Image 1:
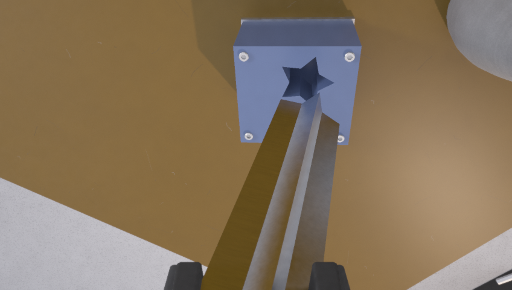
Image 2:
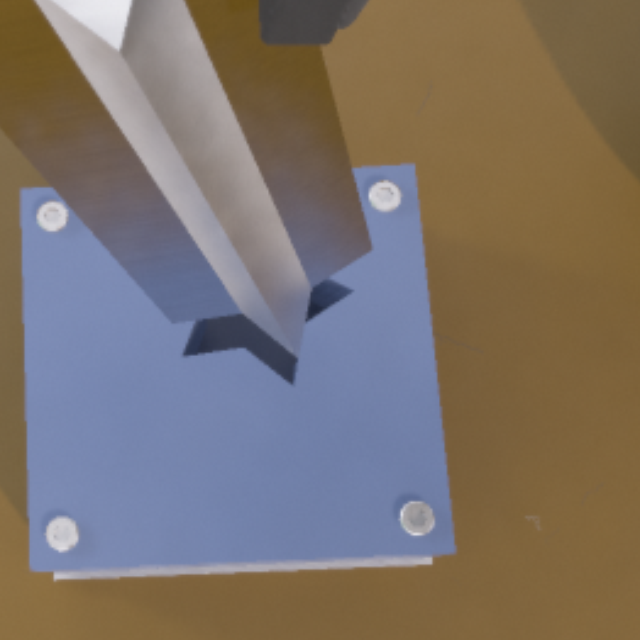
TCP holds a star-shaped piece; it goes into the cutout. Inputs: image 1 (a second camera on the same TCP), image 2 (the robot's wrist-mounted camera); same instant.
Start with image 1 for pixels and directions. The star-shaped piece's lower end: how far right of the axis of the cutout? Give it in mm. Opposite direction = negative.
0.0
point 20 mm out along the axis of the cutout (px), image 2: (257, 271)
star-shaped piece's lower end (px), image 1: (306, 119)

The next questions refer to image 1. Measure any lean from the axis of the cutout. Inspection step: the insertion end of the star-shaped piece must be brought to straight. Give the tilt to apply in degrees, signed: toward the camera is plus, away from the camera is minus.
4.0°

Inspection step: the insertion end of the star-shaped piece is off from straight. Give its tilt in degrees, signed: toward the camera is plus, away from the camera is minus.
-4.0°
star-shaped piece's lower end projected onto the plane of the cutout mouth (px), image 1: (305, 84)
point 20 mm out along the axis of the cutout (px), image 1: (305, 100)

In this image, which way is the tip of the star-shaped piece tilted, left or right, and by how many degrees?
Right, 8.1 degrees
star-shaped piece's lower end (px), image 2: (260, 255)

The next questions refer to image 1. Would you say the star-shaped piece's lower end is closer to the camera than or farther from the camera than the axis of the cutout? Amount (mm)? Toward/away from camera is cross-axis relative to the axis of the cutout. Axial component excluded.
farther, 1.1 mm

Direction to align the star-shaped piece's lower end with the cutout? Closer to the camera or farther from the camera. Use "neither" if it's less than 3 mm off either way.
neither

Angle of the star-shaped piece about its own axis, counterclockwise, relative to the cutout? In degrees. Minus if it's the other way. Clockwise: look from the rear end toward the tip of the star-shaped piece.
-2.3

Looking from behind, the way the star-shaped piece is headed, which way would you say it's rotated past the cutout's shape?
Clockwise.
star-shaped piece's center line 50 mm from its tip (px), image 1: (288, 185)
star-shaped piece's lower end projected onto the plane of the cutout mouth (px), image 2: (257, 302)
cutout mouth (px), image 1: (305, 82)
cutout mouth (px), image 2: (256, 296)

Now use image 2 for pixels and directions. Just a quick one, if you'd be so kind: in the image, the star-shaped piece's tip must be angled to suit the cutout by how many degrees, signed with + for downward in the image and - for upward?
-3.2°

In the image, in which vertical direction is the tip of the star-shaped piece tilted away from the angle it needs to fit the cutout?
Down
